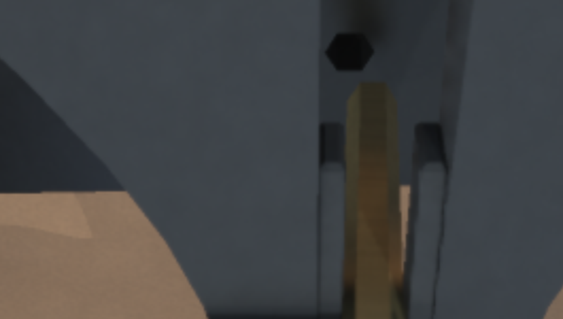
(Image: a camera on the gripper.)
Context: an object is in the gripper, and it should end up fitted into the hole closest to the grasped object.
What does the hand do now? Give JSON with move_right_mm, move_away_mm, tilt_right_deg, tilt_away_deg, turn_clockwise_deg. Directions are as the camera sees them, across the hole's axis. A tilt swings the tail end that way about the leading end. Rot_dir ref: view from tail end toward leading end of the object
{"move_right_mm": -1.8, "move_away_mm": -1.8, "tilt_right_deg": 2, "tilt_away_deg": 5, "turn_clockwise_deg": -1}
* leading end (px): (372, 99)
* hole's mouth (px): (349, 52)
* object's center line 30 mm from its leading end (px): (371, 307)
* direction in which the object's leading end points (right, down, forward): [0.05, -0.60, 0.80]
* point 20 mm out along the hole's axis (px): (356, 181)
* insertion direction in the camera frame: [0.00, -0.66, 0.75]
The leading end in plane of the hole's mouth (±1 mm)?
no
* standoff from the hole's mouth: 5.7 mm
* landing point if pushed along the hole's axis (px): (369, 66)
